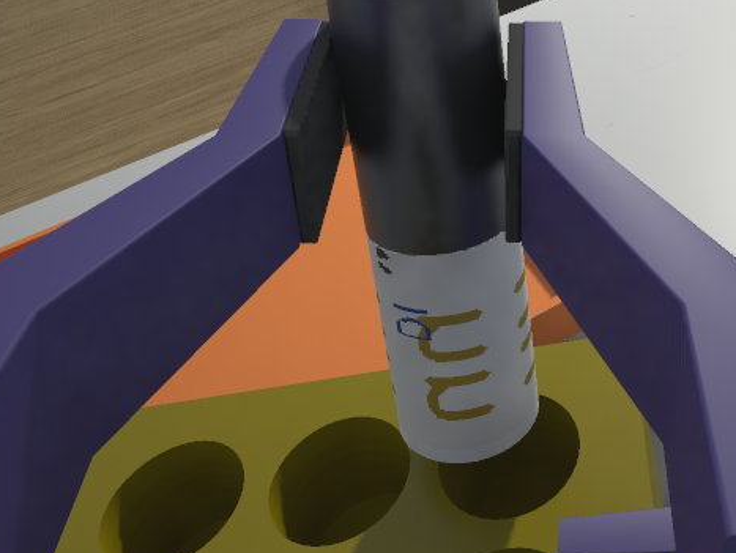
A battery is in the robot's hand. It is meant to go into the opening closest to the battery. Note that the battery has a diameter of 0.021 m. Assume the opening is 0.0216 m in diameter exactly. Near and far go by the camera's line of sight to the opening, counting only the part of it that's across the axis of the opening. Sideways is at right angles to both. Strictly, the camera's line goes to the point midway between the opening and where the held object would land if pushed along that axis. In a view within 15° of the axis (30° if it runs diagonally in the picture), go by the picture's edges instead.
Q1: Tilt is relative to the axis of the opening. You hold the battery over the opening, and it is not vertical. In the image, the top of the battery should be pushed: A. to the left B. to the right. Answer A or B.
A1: A

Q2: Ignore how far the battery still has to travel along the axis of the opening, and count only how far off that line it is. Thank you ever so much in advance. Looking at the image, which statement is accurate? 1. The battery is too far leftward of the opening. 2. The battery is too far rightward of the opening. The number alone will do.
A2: 1

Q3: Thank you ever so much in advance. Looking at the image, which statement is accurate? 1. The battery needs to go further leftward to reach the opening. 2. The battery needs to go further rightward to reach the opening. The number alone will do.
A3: 2

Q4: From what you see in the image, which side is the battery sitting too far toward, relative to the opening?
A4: The left

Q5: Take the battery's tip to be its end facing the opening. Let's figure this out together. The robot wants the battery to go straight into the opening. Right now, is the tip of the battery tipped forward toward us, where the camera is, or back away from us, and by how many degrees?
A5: Forward toward us, 8 degrees.

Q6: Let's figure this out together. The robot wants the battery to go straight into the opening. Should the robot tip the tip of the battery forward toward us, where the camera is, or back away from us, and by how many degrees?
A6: Back away from us, 8 degrees.

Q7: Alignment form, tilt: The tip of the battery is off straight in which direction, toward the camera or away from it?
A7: The tip is off straight by 8° toward the camera.

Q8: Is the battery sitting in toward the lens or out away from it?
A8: out
